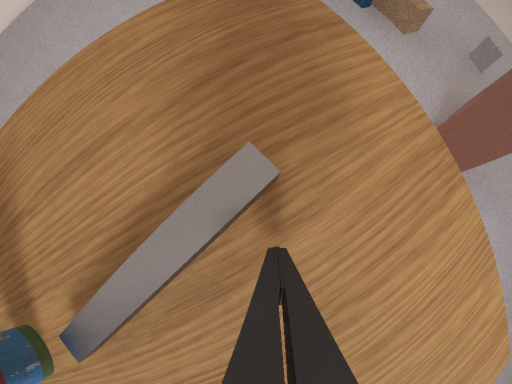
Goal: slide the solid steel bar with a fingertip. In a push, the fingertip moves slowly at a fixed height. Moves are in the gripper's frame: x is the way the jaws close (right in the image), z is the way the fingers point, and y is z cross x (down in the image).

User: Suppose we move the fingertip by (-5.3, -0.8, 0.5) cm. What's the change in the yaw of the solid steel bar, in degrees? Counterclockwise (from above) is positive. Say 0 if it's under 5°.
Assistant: 15

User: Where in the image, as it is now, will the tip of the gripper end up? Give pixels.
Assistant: (170, 230)

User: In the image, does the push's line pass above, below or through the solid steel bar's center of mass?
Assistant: Above it
